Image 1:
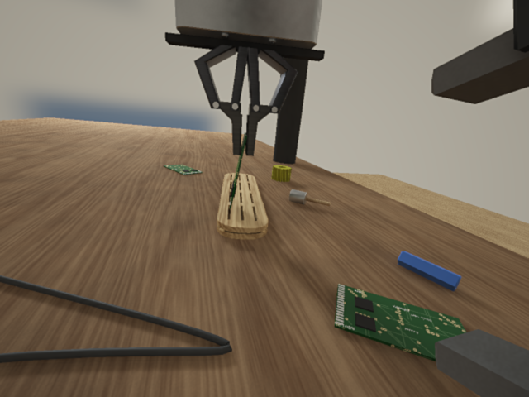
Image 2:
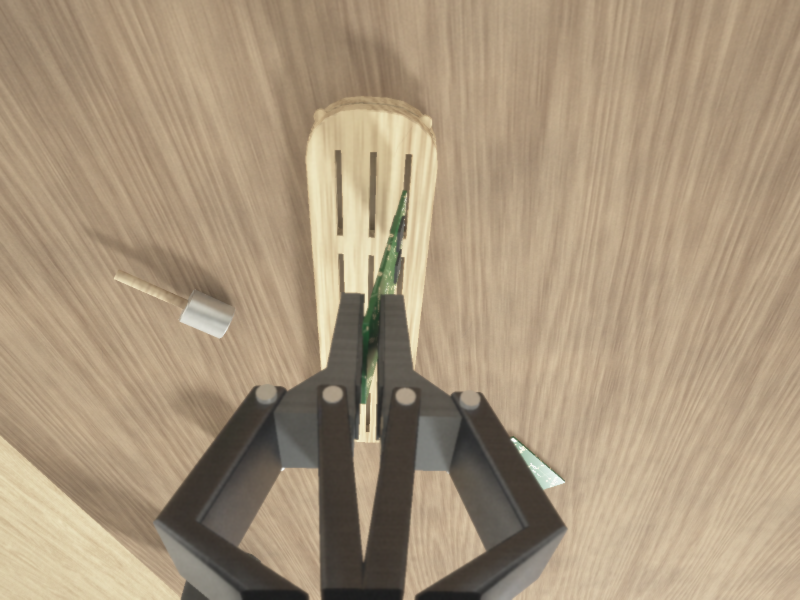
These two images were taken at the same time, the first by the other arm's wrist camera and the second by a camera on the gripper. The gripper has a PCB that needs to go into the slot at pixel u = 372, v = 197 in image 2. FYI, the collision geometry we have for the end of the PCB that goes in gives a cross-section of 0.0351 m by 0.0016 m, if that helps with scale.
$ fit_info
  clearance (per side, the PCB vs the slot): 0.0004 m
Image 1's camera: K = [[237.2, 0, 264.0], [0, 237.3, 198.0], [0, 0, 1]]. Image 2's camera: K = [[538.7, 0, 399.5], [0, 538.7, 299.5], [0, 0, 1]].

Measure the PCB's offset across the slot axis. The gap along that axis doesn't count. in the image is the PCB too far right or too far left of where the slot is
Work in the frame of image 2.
too far right
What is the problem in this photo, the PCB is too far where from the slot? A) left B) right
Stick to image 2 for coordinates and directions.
B
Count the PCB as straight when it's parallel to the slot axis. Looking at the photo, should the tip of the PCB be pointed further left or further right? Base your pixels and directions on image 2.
It should be pointed further left.
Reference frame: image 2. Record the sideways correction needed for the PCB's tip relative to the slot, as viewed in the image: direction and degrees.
Left, 8.3°
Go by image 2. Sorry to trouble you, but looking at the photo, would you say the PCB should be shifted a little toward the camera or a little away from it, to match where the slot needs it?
toward
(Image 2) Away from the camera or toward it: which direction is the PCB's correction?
Toward the camera.
